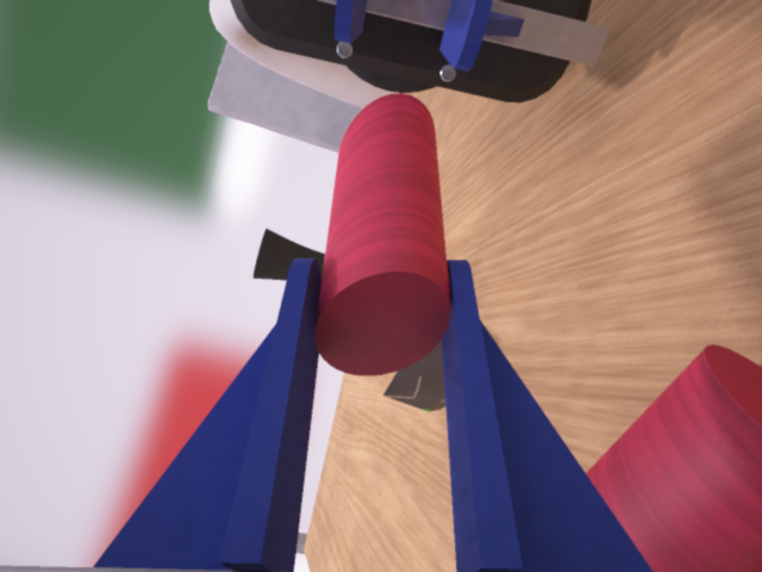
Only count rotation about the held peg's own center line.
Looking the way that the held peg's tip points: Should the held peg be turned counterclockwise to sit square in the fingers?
yes
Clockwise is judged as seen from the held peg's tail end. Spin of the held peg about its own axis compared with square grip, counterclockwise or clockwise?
clockwise
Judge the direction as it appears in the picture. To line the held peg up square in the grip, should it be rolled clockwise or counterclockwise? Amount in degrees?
20° counterclockwise
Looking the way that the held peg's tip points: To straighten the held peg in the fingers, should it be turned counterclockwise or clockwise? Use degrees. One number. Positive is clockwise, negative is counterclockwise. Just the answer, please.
-20
